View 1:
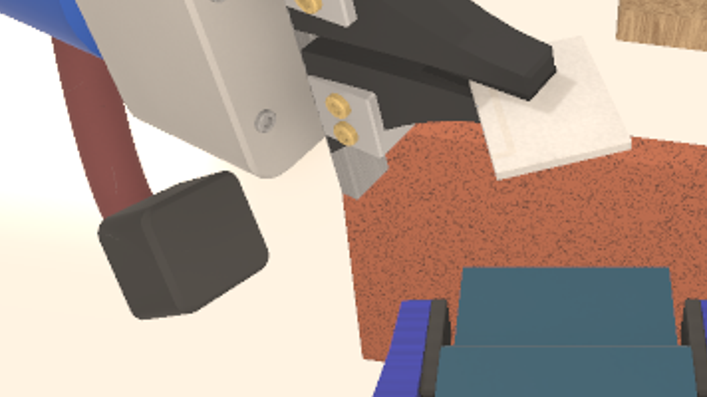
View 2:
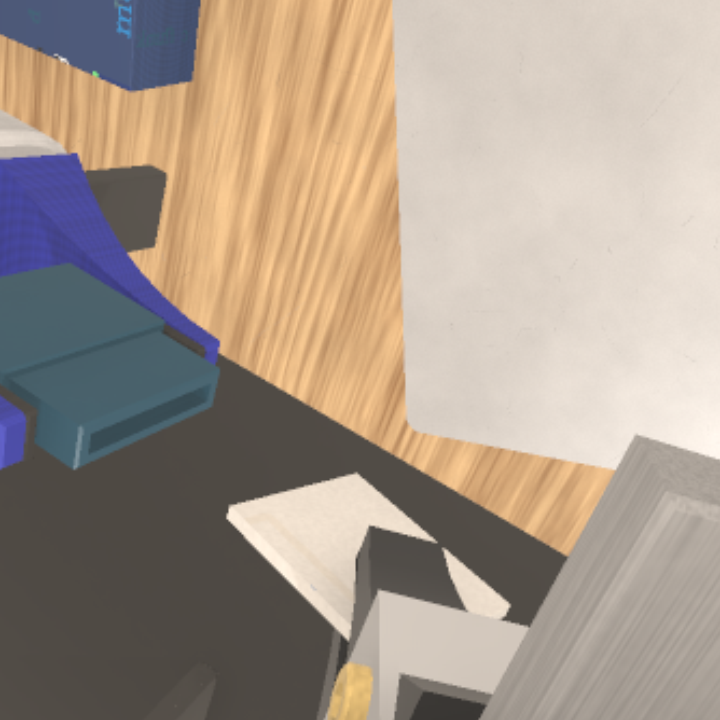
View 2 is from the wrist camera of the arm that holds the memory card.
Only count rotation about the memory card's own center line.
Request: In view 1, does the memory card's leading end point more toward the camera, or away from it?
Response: Toward
